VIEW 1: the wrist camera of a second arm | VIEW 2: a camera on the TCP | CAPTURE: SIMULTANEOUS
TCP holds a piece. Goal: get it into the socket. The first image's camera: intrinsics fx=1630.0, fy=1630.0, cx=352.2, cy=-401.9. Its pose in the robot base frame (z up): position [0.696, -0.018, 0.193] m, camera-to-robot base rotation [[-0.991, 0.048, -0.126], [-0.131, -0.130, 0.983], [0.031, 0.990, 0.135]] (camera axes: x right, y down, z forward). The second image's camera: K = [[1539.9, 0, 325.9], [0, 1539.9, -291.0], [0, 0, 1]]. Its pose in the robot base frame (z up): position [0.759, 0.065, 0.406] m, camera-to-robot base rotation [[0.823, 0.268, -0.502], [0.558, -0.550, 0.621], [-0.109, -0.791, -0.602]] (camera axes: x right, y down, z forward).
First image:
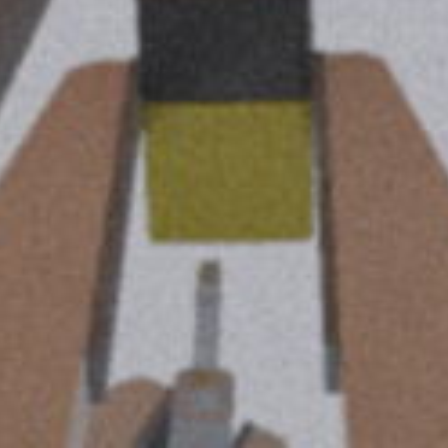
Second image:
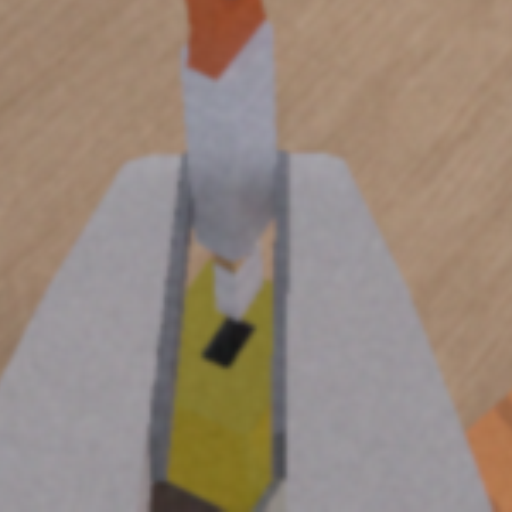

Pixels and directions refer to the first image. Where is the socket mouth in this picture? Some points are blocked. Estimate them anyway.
x=235, y=182
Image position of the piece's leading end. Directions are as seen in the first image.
x=209, y=273
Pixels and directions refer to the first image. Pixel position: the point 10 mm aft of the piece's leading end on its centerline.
x=204, y=370
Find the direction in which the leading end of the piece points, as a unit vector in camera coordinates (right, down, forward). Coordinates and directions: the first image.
[0.06, -0.98, -0.20]
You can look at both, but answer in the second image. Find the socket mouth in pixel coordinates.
x=228, y=341
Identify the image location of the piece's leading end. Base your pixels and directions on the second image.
x=240, y=301
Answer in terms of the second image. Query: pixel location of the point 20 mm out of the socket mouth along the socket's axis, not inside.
x=216, y=200
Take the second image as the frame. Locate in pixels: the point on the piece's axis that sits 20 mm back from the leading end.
x=233, y=169
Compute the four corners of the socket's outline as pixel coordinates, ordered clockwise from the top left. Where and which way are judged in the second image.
x=229, y=316, x=254, y=327, x=227, y=367, x=201, y=356
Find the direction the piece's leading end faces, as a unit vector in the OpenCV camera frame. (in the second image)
[0.00, 0.81, 0.59]
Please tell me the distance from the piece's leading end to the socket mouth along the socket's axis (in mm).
8.6
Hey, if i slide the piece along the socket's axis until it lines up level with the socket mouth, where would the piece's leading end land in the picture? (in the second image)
x=244, y=360
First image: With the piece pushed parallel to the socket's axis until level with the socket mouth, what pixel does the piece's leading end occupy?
x=206, y=191
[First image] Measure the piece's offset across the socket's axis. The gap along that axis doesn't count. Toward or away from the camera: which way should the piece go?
Away from the camera
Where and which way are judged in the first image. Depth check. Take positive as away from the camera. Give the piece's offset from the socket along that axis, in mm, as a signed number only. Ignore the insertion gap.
-0.9
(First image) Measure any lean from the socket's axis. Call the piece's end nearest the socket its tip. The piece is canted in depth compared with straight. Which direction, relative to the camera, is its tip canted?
Away from the camera
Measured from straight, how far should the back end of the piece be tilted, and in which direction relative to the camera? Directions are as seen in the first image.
4°, away from the camera
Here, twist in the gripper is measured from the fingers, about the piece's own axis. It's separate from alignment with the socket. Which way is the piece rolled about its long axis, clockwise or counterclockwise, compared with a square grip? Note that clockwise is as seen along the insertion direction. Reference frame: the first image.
Clockwise
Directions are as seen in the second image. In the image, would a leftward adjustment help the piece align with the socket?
Yes
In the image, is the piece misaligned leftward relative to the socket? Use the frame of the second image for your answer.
No
